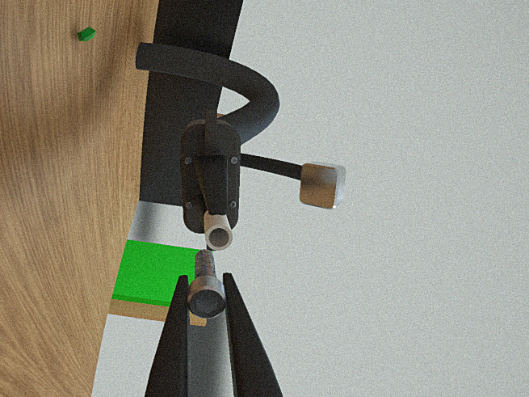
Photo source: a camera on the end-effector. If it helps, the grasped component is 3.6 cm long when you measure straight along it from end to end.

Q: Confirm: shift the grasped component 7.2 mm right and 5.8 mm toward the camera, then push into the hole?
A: Yes. It's already straight, so go ahead.
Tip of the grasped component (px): (204, 257)
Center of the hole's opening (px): (219, 237)
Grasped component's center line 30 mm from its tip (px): (206, 294)
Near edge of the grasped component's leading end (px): (203, 249)
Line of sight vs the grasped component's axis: 24 degrees
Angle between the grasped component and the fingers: 20 degrees
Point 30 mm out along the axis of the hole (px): (224, 268)
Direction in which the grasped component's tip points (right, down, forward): [-0.06, -0.37, 0.93]
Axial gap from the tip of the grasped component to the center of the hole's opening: 5.7 mm
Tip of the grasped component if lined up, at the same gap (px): (219, 242)
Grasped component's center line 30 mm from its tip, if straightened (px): (206, 294)
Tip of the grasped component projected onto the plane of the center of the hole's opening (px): (204, 252)
